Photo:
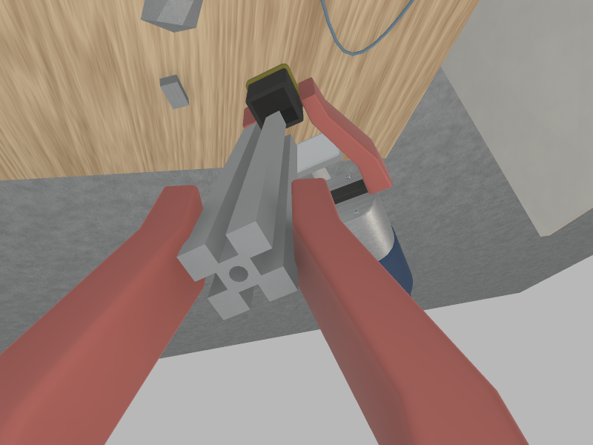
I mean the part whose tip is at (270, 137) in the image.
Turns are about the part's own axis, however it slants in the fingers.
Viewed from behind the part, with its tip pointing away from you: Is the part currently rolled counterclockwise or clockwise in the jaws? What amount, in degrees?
23.4° counterclockwise
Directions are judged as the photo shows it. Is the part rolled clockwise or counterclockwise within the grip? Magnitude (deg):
23.4° counterclockwise
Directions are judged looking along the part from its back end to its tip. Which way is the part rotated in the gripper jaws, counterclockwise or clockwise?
counterclockwise
